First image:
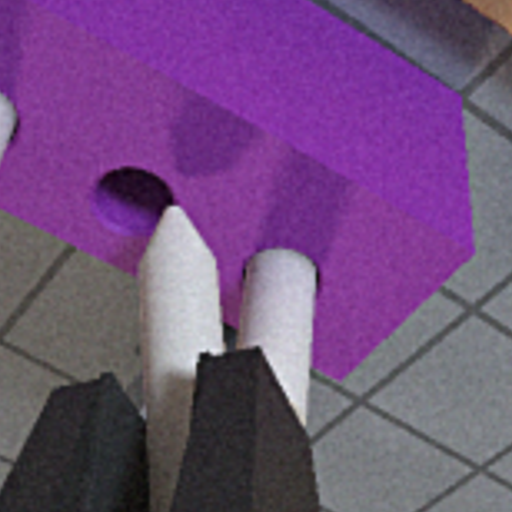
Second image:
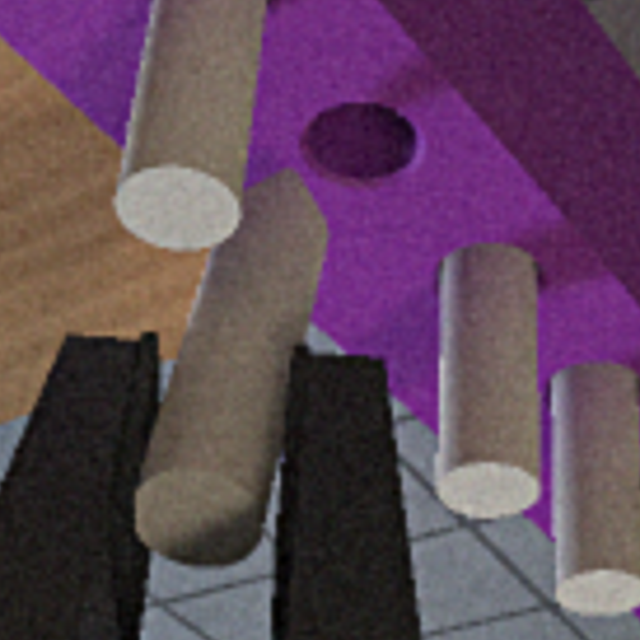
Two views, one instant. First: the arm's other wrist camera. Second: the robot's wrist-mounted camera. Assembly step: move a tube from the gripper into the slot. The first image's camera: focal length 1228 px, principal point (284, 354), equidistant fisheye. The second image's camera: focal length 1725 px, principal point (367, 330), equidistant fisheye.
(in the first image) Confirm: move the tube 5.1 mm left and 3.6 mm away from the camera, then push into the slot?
No. Tilt the tube's rear end 12° left and 11° toward the camera, pivoting on its leading end. Then make that move, and push it straight in.
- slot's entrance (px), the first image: (133, 202)
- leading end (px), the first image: (173, 212)
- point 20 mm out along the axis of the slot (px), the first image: (105, 313)
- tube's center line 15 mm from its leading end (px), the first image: (180, 316)
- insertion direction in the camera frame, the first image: [0.06, -0.71, 0.70]
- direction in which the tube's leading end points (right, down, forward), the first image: [-0.10, -0.85, 0.52]
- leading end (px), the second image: (288, 179)
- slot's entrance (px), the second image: (362, 146)
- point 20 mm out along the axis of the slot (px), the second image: (351, 325)
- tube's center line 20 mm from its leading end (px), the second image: (251, 315)
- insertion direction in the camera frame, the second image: [0.04, -0.79, 0.61]
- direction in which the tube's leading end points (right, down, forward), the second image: [0.11, -0.59, 0.80]
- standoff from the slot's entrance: 4.4 mm
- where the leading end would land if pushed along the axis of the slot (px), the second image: (292, 143)
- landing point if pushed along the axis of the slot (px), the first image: (178, 189)
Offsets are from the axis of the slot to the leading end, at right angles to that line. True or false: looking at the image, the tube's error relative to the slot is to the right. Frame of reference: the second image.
False
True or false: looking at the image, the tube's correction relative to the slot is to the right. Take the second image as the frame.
True
